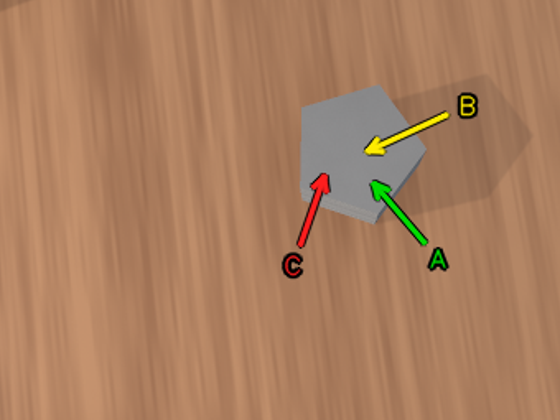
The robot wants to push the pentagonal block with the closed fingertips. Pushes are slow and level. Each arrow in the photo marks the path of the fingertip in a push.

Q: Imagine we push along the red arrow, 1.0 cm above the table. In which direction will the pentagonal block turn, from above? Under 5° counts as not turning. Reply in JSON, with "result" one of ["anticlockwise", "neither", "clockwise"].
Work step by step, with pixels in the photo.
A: The push goes from [300, 244] to [324, 176].
In the photo, it goes mostly up.
The center of mass is at [356, 156].
The push's line passes left of the center of mass.
Pushing up, left of the center of mass, turns it clockwise.
Answer: {"result": "clockwise"}
